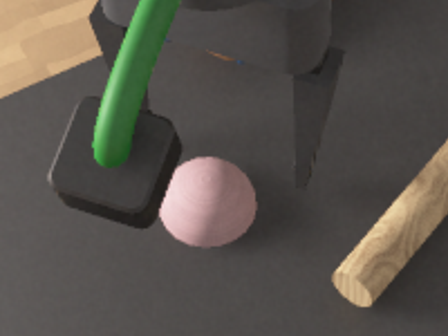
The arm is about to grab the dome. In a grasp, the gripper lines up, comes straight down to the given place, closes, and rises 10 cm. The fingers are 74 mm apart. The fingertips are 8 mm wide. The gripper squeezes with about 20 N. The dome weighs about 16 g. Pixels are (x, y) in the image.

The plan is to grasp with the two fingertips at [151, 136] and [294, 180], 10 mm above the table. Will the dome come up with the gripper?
No
